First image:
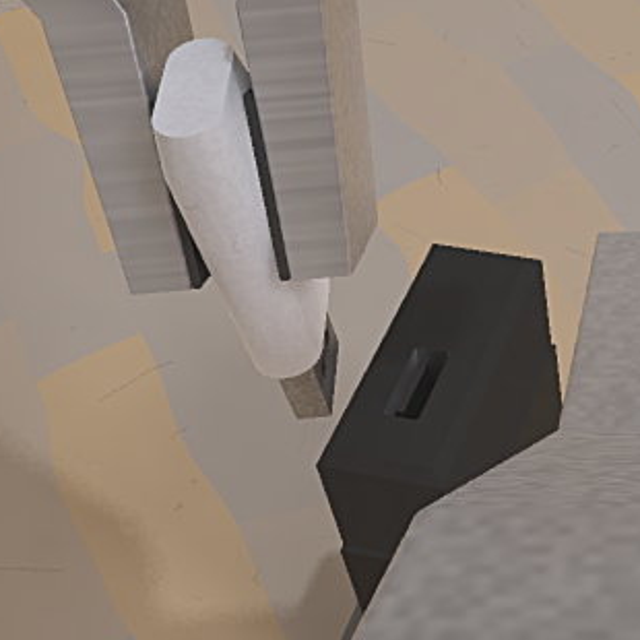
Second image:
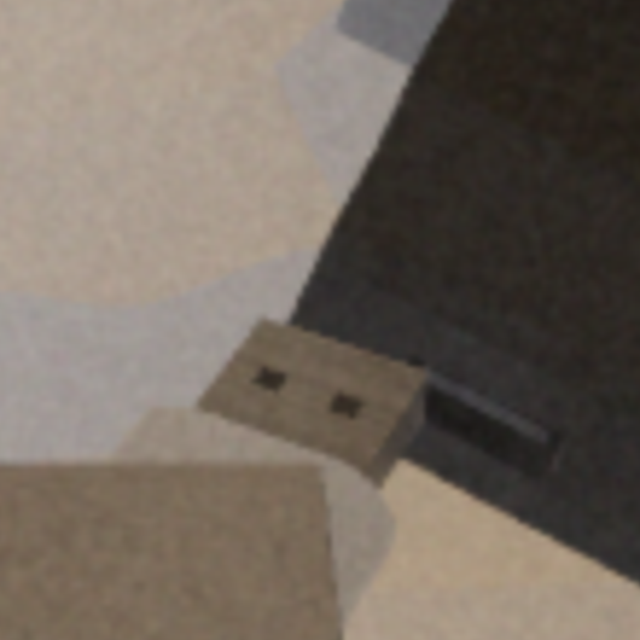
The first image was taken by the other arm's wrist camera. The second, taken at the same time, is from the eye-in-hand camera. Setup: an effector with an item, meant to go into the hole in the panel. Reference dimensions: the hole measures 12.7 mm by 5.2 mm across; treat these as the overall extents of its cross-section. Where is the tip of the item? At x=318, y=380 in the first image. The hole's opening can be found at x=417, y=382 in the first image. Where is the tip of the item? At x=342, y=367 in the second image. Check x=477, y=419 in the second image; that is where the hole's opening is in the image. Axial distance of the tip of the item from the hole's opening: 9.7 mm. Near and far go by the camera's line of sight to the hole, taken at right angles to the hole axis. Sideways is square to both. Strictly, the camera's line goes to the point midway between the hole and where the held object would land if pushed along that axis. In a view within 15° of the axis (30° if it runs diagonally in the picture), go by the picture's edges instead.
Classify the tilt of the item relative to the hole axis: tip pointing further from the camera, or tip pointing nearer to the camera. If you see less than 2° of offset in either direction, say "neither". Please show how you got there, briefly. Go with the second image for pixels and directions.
If it were straight, the item would be seen about 45° from end-on
It's seen about 45° from end-on
Its tail end leans 45 - 45 = 0°
Answer: neither
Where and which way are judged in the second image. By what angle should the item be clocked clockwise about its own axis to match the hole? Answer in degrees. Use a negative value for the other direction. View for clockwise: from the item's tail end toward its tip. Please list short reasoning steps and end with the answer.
Across its tip, its midline runs from x=260, y=339 to x=427, y=396
Matched to the hole, that would run from x=264, y=320 to x=421, y=415
So it's rolled about 18° anticlockwise
Answer: 18
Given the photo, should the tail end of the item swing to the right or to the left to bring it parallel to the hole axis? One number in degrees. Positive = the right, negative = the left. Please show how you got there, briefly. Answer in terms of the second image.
Tip at x=342, y=367
10 mm back along its center line: x=278, y=460
If it were straight, that would be at x=290, y=467
The difference has a component of 14.2 px to the left
At about 16.11 px/mm, that's 14.2 / 16.11 = 0.9 mm
Its tail end leans asin(0.9 / 10) = 5° that way, so its tip points to the right
Answer: 5
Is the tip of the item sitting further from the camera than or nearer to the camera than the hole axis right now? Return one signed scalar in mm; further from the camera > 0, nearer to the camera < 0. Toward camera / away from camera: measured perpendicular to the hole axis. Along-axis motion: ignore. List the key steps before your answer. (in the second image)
The second image: tip at x=342, y=367, hole at x=477, y=419
The first image: tip at x=318, y=380, hole at x=417, y=382
Let g be the gap along the axis, d the offset away from the second image's camera, and s the offset to the right in the second image
s ≈ -9.7 mm
In the second image it looks 0.5 mm out along the axis: 0.7 g + 0.71 d + 0.03 s = 0.5
In the first image it looks 3.2 mm out along the axis: 0.68 g - 0.35 d + 0.65 s = 3.2
Solving: g = 9.7 mm, d = -8.4 mm
Answer: -8.4
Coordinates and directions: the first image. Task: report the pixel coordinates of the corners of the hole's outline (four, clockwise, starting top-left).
x=415, y=346, x=450, y=352, x=418, y=420, x=382, y=414
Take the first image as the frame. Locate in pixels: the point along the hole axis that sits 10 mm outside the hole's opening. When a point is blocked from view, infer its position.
x=405, y=332
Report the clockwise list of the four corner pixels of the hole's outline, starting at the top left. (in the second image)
x=408, y=354, x=572, y=440, x=544, y=484, x=384, y=399
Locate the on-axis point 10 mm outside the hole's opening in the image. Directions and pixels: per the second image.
x=436, y=515
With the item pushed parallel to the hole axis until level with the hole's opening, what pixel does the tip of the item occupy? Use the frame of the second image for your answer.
x=387, y=280
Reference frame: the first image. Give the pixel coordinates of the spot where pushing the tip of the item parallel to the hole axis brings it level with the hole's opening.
x=333, y=428
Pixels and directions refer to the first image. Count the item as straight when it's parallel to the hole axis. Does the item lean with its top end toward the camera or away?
toward
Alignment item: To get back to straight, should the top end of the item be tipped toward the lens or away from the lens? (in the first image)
The top end should be tipped 4° away from the lens.
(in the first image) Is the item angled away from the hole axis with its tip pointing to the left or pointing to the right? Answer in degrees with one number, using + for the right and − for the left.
3
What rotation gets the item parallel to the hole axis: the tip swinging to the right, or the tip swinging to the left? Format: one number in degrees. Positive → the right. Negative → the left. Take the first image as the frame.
-3
